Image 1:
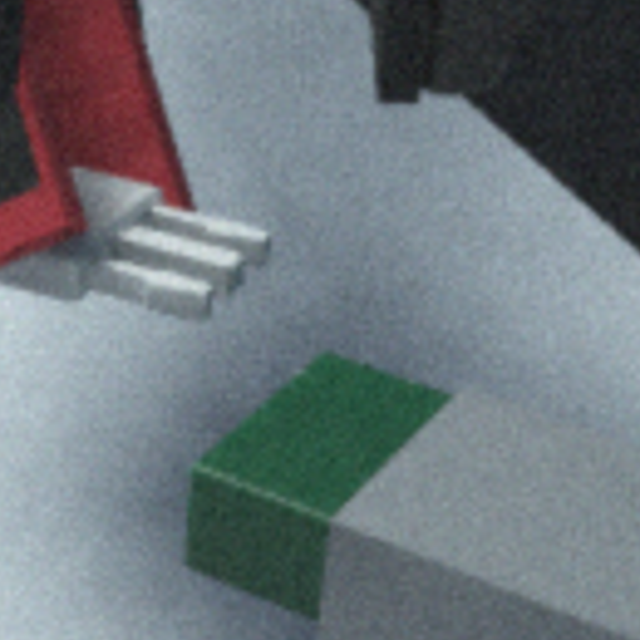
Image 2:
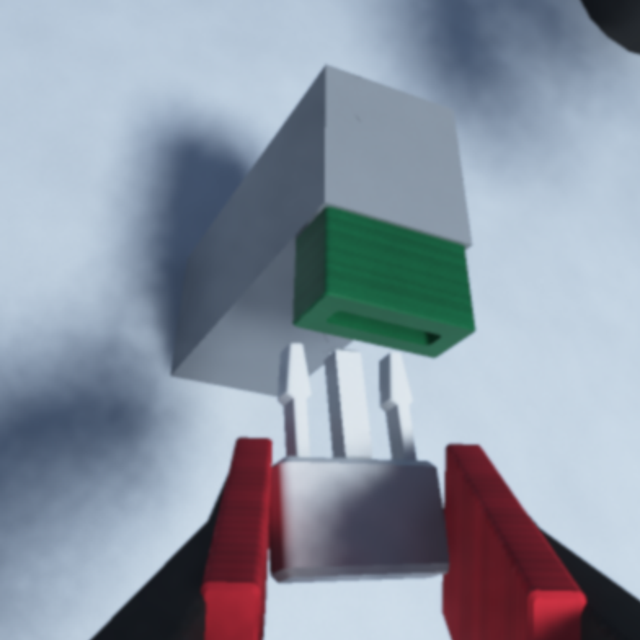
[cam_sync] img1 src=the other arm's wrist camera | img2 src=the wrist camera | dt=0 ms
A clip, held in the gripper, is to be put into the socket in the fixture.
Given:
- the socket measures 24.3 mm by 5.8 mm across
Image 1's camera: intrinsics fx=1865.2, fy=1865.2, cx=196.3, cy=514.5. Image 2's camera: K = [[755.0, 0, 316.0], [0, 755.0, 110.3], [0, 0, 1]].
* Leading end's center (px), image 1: (238, 277)
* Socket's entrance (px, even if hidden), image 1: (256, 455)
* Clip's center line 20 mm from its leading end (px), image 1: (105, 241)
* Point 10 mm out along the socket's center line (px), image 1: (190, 429)
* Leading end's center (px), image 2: (341, 353)
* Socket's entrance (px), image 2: (384, 329)
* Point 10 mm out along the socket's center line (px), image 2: (387, 378)
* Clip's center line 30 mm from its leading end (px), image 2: (362, 558)
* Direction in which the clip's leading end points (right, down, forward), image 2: [-0.08, -0.78, 0.62]
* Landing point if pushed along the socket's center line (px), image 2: (341, 279)
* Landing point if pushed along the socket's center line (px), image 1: (329, 308)
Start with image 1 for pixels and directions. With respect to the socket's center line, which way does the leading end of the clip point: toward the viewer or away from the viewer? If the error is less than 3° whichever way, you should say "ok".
Away
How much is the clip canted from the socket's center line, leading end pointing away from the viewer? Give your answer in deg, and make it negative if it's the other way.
4.9
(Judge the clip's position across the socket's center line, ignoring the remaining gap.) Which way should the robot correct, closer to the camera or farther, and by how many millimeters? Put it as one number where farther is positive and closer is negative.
-6.2 mm
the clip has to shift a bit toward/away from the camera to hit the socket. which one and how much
toward, 6.2 mm
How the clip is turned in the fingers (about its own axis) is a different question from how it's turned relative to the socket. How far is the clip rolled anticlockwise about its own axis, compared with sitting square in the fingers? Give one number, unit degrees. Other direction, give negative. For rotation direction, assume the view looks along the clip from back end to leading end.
-22.0
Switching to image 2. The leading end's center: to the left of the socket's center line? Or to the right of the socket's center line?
Left
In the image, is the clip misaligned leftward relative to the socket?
Yes
